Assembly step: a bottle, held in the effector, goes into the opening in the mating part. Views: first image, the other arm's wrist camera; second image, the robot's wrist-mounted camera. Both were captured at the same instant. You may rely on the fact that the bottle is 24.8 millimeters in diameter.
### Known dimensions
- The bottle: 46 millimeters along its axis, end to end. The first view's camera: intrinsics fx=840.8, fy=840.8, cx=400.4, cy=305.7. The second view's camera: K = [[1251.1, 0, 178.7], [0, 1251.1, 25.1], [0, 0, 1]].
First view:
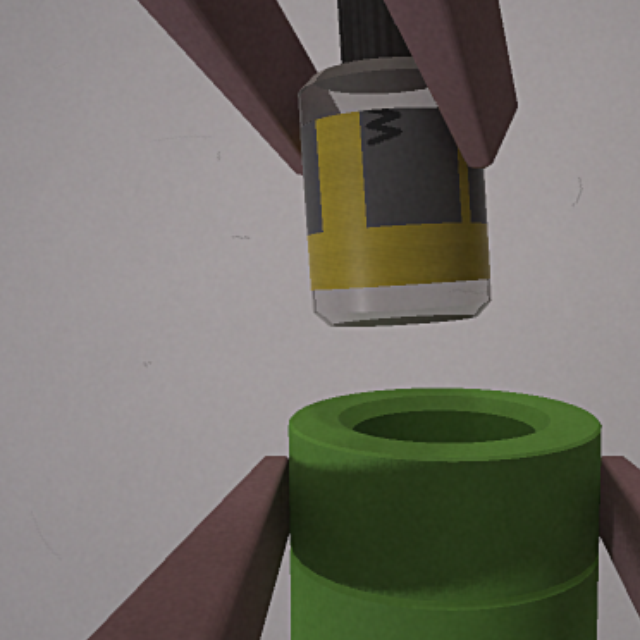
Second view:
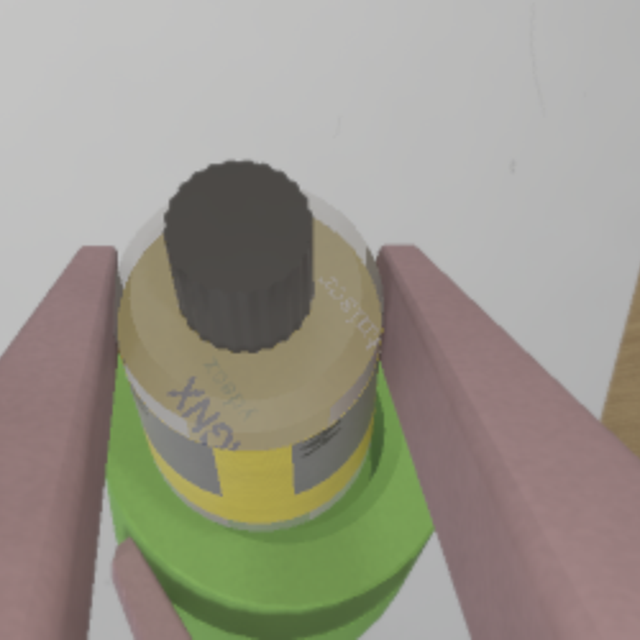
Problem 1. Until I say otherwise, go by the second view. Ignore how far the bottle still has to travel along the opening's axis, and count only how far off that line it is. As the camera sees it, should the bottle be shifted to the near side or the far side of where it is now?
the far side

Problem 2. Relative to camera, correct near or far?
Far

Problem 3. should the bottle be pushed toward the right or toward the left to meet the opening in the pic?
toward the right

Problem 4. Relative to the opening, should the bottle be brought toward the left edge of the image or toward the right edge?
It should be brought toward the right edge.

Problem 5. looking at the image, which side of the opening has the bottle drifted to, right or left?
left

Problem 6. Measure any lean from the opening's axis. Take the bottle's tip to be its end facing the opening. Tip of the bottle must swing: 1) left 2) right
1

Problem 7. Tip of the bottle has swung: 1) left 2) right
2

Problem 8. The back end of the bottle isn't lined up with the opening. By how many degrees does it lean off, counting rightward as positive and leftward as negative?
-5°
